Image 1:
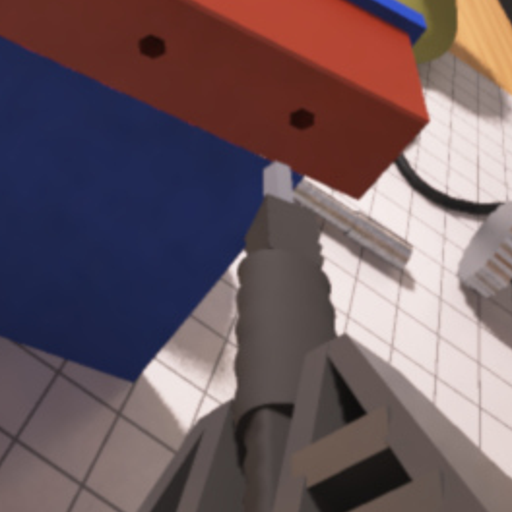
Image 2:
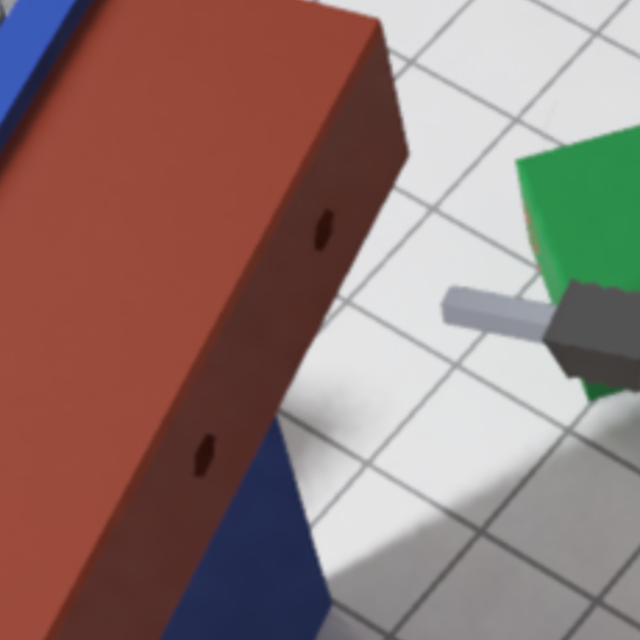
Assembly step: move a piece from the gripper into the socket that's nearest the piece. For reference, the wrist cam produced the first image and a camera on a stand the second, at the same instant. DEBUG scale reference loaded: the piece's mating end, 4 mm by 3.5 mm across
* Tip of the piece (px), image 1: (277, 173)
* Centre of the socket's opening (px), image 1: (302, 119)
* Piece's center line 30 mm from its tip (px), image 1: (288, 338)
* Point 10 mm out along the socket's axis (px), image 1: (302, 166)
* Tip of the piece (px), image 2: (451, 304)
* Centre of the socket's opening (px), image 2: (323, 230)
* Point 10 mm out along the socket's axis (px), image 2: (429, 258)
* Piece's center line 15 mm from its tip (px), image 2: (599, 334)
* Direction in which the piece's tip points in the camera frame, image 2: [-0.89, -0.18, 0.41]
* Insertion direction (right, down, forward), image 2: [-0.95, -0.26, 0.18]
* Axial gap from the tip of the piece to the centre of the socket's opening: 13.7 mm
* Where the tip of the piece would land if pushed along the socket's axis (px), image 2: (305, 264)
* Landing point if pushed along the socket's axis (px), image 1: (279, 108)
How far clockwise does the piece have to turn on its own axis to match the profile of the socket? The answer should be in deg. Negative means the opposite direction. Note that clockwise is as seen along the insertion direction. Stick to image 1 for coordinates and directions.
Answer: 6
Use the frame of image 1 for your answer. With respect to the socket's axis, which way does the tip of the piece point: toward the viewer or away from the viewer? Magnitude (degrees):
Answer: Away, 14°
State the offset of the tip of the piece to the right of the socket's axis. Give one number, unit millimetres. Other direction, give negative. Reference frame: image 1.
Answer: -3.4
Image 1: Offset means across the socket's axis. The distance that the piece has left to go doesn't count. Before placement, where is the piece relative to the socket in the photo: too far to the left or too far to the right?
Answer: It's too far to the left.
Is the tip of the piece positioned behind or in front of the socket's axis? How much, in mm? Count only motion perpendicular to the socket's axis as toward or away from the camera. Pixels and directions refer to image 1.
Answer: In front, 2.1 mm
